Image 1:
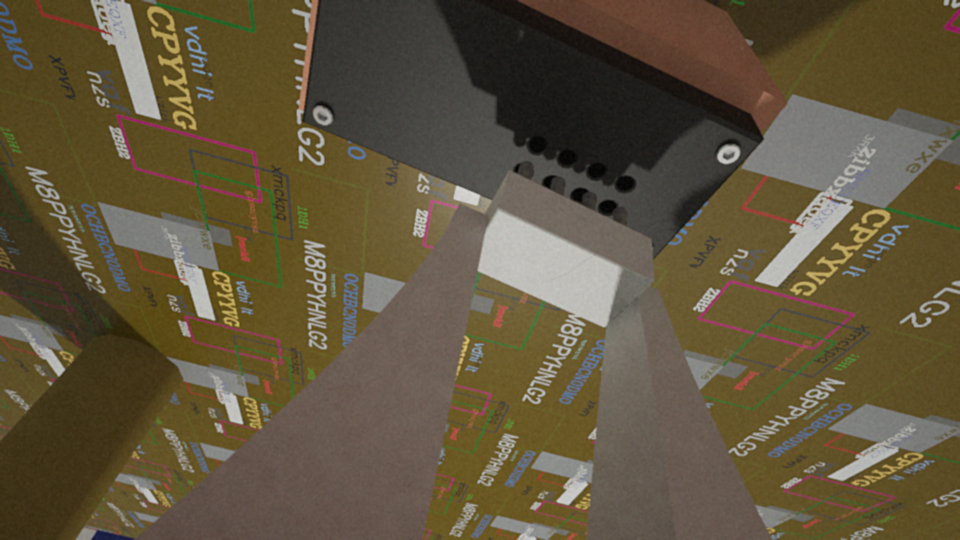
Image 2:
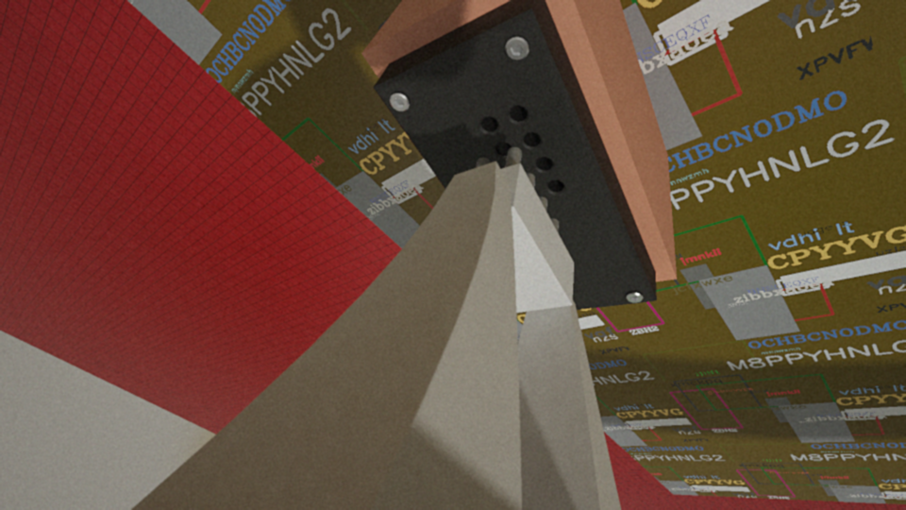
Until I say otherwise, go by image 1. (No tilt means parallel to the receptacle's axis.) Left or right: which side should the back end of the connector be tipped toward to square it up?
Right

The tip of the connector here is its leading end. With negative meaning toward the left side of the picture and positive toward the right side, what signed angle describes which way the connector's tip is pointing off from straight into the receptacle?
+3°

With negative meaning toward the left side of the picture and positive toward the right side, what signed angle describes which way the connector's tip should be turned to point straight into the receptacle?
-3°

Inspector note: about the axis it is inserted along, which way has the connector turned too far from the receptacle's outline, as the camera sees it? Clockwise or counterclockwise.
clockwise

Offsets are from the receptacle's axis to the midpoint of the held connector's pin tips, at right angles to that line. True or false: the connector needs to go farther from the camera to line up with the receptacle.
True

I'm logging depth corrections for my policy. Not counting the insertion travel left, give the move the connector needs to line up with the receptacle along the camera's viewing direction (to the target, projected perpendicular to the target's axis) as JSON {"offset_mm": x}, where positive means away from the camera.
{"offset_mm": 1.1}

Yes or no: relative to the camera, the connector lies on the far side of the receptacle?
No

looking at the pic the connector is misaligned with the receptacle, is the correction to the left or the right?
to the right
